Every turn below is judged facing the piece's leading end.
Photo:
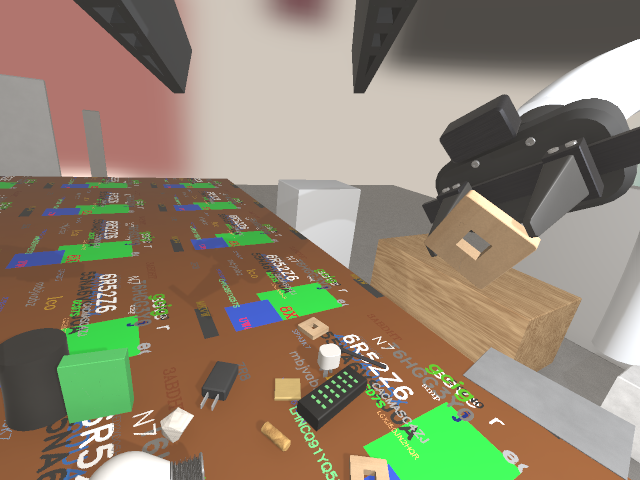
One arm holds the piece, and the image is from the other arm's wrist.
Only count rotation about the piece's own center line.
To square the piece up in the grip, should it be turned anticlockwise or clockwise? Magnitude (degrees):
29° clockwise

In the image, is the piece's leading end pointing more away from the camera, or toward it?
toward

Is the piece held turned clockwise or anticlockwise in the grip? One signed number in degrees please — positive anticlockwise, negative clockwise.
29
